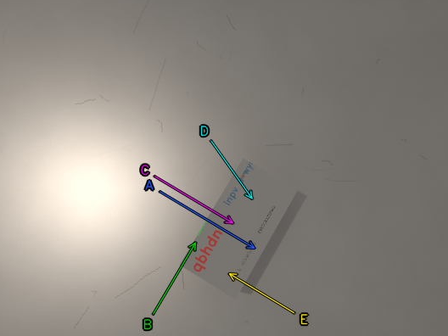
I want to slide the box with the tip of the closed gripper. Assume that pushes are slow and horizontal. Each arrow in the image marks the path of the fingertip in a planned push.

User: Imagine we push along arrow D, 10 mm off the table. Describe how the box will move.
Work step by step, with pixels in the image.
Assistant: The push goes from (210, 140) to (252, 198).
In the image, it goes mostly down.
The center of mass is at (238, 226).
The push's line passes right of the center of mass.
Pushing down, right of the center of mass, turns it clockwise.
Answer: It slides, and turns clockwise by about 30° (seen from above).
